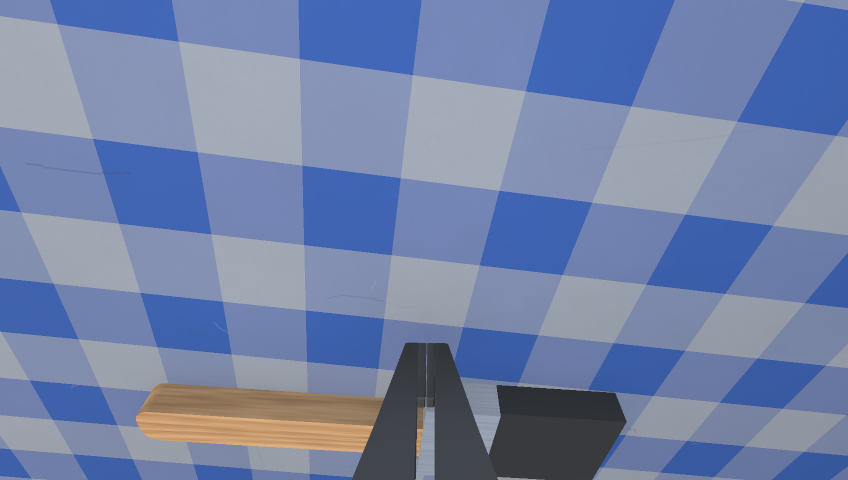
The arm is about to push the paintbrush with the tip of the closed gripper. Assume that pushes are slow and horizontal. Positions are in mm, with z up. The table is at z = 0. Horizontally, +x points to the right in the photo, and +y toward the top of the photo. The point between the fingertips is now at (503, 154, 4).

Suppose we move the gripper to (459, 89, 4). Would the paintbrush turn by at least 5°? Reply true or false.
true
